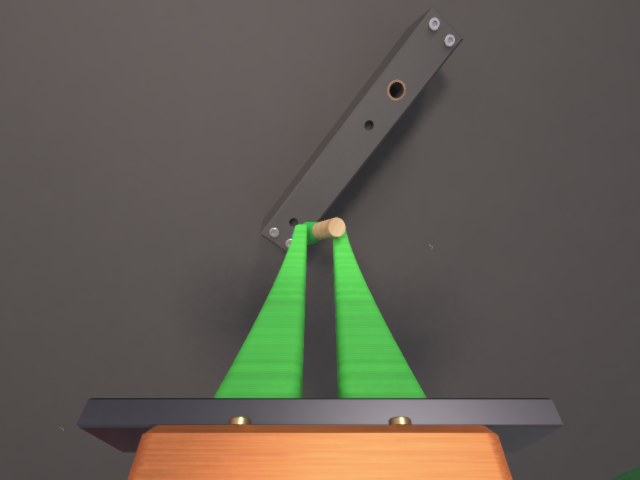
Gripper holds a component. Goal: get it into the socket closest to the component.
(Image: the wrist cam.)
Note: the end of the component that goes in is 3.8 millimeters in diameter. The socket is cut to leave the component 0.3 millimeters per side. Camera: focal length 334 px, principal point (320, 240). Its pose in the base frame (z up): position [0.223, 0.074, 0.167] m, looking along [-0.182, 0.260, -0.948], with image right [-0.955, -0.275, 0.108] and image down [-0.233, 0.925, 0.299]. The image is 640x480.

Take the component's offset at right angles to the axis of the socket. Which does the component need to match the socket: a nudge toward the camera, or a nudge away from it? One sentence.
It needs a nudge toward the camera.
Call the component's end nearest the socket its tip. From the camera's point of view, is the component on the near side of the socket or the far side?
The far side.
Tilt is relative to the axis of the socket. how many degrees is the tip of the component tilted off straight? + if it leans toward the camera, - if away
-19°
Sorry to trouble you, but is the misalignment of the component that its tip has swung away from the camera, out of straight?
Yes
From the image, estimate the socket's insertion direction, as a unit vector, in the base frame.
[0.00, 0.00, -1.00]
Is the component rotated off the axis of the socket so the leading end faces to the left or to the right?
Left
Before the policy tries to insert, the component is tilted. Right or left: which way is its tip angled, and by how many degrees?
Left, 21 degrees
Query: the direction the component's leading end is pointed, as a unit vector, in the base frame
[0.21, 0.41, -0.89]
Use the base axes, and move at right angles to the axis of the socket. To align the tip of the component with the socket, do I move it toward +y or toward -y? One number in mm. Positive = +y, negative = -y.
-2.9
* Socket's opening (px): (293, 222)
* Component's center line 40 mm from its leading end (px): (335, 227)
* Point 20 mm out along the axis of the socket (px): (295, 234)
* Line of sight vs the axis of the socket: 15 deg
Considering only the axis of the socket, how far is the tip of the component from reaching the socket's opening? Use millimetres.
Hard to tell when looking along the axis: about 4 to 21 mm. A side view would help.
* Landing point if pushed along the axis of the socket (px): (294, 228)
